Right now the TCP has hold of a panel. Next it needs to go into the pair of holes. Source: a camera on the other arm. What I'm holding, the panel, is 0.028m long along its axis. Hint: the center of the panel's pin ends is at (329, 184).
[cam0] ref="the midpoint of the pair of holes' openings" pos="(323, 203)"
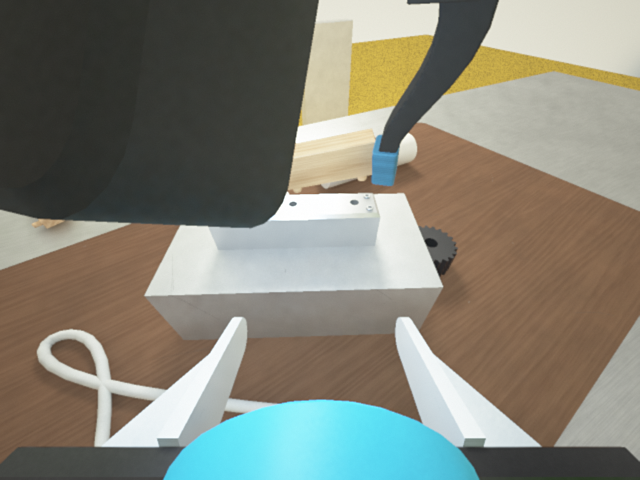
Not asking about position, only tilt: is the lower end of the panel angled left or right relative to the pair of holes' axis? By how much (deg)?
Right, 8 deg
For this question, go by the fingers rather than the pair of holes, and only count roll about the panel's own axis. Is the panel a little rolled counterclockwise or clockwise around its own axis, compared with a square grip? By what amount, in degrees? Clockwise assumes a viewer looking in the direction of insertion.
Counterclockwise, 22 deg
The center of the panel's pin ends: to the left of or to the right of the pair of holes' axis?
Right
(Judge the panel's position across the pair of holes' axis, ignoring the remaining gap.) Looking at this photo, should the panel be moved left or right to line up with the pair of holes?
It should be moved left.
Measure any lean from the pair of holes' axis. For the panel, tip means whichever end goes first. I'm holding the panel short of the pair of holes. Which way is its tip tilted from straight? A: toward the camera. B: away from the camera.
B
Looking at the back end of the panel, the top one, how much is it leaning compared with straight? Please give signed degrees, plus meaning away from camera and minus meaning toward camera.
-16°
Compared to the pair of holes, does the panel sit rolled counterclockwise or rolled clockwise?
Counterclockwise
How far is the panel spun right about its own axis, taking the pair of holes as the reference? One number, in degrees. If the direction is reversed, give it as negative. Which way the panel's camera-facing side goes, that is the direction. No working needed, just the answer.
+3
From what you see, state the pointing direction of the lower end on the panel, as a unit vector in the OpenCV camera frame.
[0.15, 0.48, 0.86]
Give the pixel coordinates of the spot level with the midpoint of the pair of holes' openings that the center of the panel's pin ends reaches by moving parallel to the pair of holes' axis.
(329, 202)
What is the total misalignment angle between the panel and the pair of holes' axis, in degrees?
17 deg
